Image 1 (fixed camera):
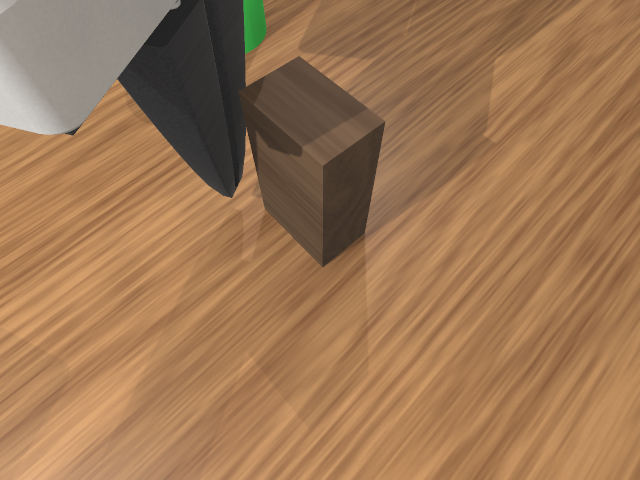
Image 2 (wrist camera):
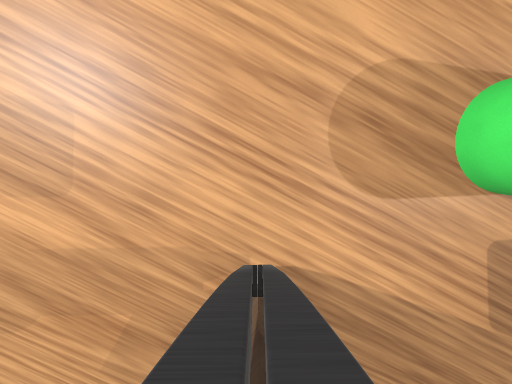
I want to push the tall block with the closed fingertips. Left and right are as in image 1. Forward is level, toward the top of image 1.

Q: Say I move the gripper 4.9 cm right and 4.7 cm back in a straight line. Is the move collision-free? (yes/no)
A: no
